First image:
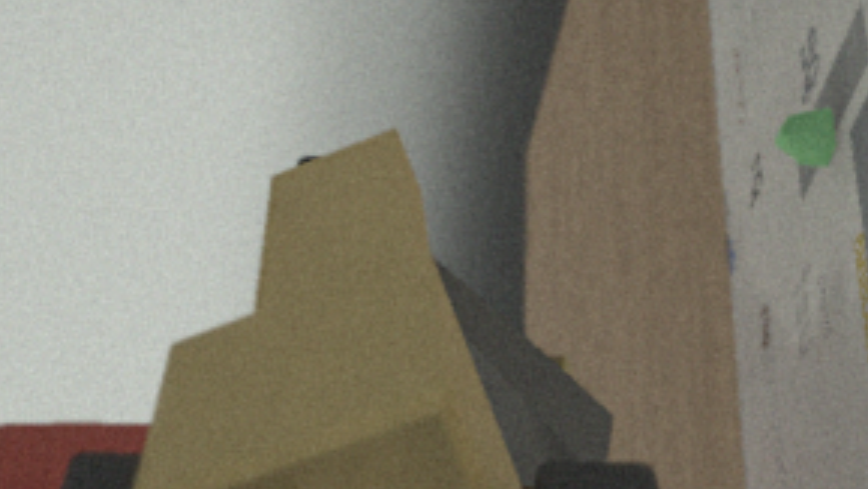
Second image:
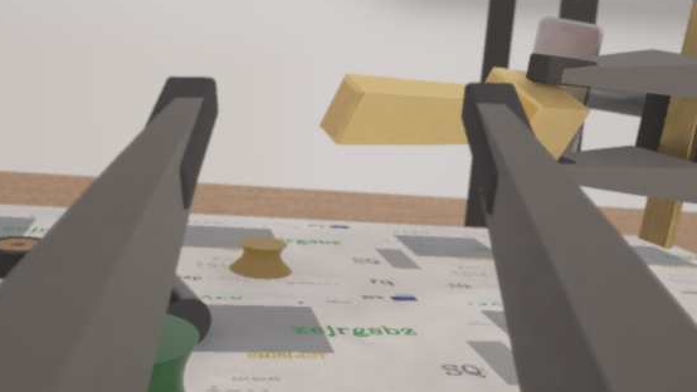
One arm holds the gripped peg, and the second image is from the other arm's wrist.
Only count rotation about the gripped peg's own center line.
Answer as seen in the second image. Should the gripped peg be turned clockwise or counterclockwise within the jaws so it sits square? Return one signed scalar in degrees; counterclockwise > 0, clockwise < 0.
22
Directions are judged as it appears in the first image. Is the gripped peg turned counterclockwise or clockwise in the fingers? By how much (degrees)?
22° counterclockwise
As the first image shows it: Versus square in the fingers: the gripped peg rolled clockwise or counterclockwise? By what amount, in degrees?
22° counterclockwise
